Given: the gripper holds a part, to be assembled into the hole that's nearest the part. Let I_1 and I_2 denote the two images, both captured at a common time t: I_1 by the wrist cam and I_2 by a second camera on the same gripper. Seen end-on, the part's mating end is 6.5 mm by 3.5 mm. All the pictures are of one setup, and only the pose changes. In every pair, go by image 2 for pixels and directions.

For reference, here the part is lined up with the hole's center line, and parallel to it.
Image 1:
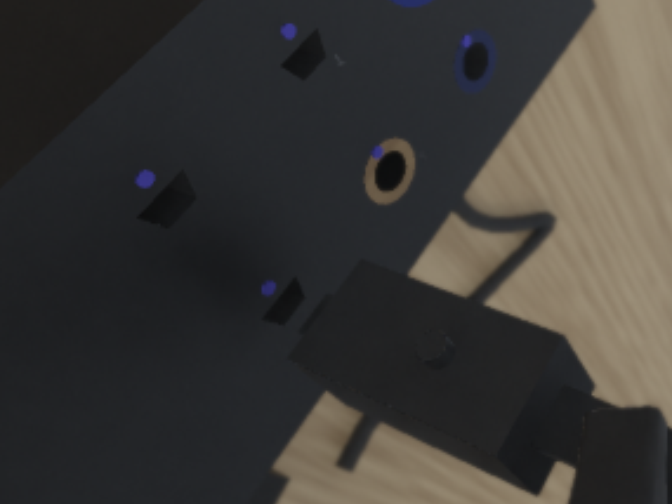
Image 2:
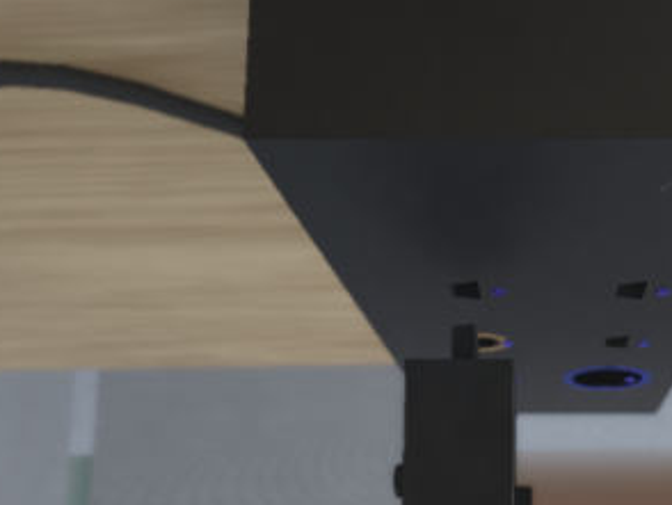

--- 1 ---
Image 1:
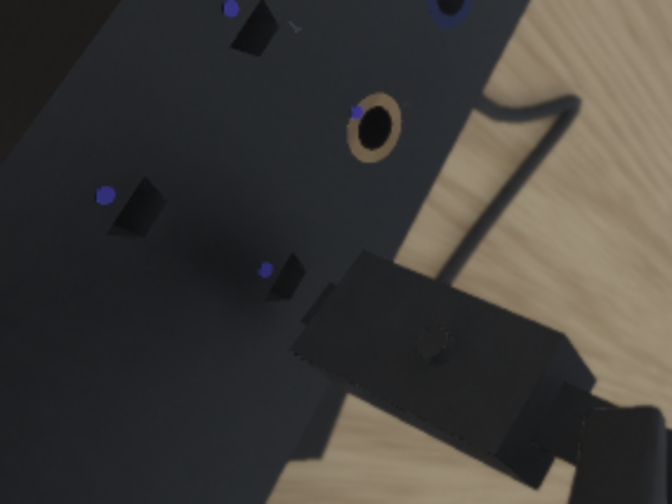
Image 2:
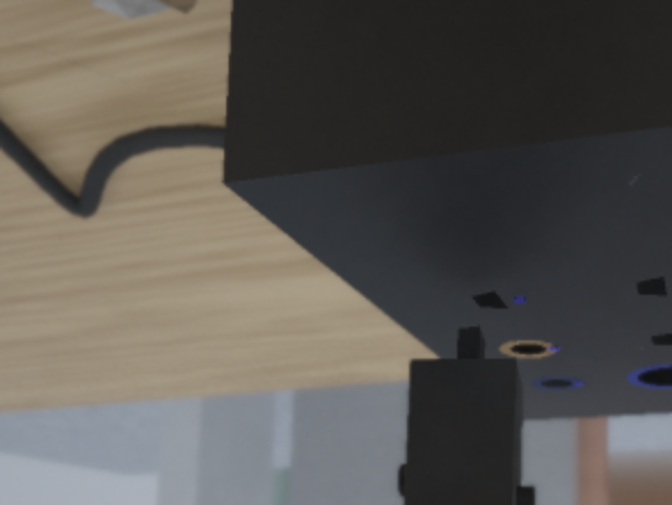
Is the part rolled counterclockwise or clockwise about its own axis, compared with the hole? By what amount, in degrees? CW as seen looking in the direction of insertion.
clockwise, 10.3°

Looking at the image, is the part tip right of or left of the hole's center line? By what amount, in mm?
left, 2.6 mm

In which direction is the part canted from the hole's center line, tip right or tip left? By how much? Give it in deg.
right, 1.0°

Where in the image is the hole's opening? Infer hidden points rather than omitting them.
(488, 301)

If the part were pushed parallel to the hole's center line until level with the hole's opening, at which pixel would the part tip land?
(471, 298)

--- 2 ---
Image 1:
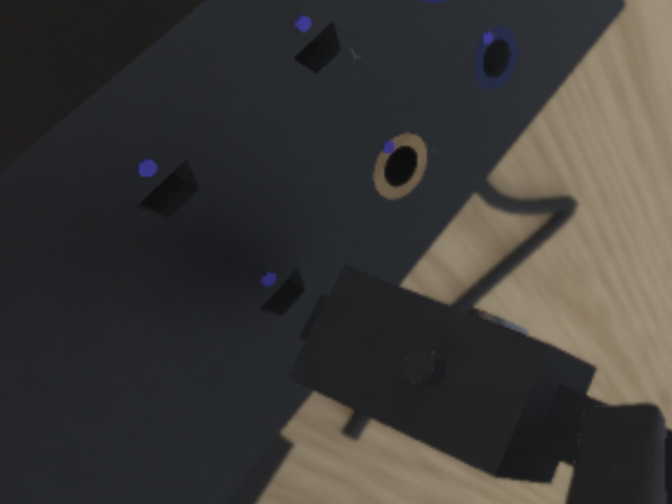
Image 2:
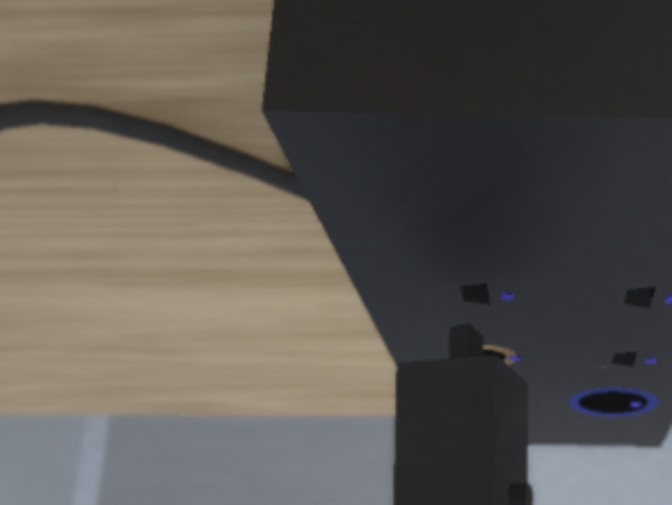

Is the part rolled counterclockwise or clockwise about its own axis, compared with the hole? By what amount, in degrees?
counterclockwise, 15.0°

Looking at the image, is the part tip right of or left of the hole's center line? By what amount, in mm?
left, 1.2 mm

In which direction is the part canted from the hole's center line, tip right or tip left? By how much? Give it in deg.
left, 1.7°

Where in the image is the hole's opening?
(475, 294)

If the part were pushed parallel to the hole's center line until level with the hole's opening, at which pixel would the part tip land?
(467, 293)
